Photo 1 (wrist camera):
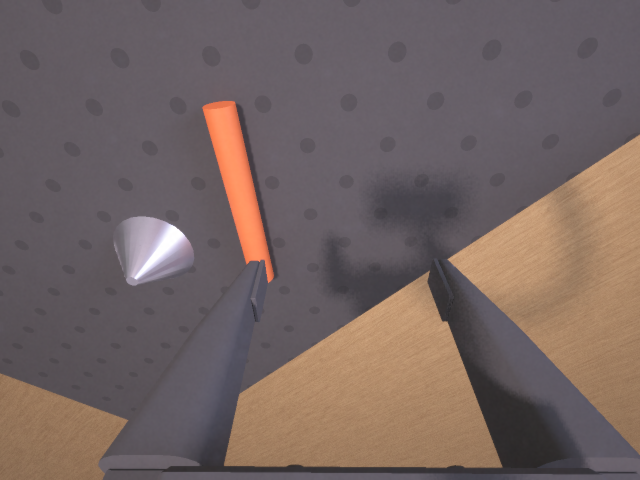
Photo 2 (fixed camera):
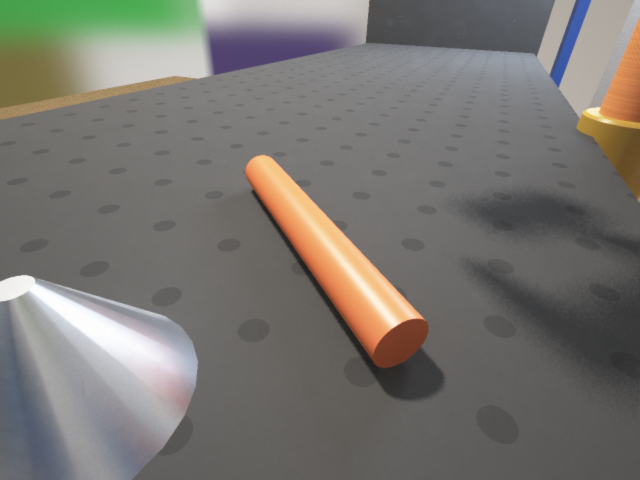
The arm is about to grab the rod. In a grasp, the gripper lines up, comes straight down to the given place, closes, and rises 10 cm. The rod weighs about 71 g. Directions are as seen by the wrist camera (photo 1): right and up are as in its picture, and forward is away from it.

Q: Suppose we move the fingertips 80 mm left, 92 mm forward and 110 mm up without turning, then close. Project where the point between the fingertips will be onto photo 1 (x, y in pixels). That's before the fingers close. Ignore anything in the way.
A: (231, 113)

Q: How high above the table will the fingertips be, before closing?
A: 12 mm

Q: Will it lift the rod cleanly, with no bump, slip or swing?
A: Yes

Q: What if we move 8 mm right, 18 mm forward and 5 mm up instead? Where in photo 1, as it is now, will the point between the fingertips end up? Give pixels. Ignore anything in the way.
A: (360, 258)

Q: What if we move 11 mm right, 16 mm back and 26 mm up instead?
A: (377, 213)
